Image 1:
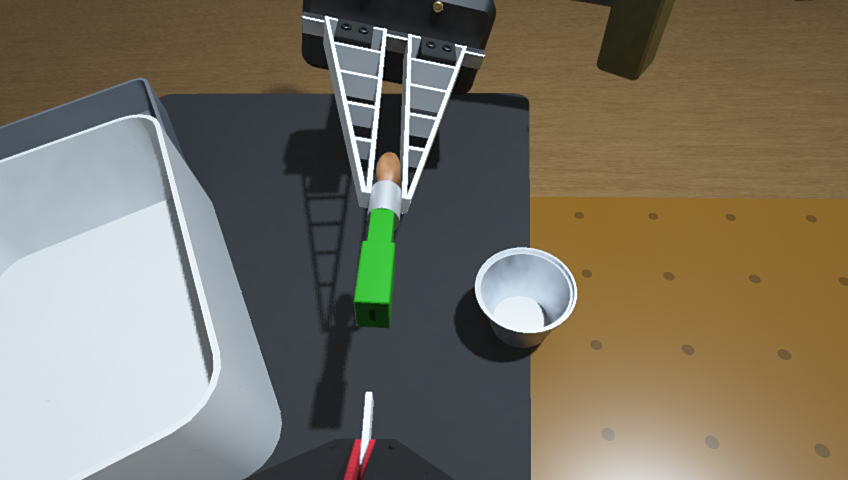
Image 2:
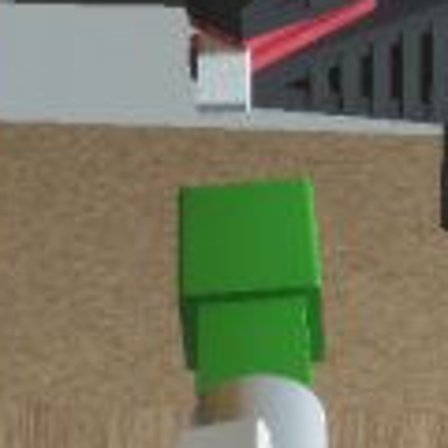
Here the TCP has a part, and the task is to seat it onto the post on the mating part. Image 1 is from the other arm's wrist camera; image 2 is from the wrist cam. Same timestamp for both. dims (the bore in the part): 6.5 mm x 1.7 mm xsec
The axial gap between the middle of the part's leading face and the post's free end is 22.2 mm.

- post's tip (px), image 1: (369, 396)
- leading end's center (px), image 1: (372, 315)
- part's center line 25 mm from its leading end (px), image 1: (380, 245)
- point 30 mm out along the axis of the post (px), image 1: (377, 298)
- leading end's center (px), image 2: (246, 217)
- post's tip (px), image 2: (222, 107)
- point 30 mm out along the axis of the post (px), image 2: (218, 254)
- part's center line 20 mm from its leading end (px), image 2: (252, 324)
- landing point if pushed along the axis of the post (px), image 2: (247, 111)
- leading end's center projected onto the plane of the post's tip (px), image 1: (366, 392)

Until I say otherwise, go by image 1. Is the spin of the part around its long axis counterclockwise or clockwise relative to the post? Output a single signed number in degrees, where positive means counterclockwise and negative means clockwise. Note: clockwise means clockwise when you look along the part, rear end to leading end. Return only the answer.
+2

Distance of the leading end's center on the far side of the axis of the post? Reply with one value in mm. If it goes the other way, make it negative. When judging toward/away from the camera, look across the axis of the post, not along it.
-2.9

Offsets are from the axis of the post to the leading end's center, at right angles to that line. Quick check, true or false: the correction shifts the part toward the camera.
False

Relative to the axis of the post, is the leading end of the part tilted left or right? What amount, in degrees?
left, 2 degrees

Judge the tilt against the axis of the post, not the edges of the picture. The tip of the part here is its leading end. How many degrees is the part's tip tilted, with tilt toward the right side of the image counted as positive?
-2°

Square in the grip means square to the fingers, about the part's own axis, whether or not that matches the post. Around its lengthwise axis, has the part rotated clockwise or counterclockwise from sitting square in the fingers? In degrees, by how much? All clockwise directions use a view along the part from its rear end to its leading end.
clockwise, 10 degrees

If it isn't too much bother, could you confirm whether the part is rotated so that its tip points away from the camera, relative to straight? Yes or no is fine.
Yes

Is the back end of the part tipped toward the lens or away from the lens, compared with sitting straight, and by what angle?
Toward the lens, 2°

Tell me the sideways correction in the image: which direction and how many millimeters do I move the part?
Right, 1.0 mm
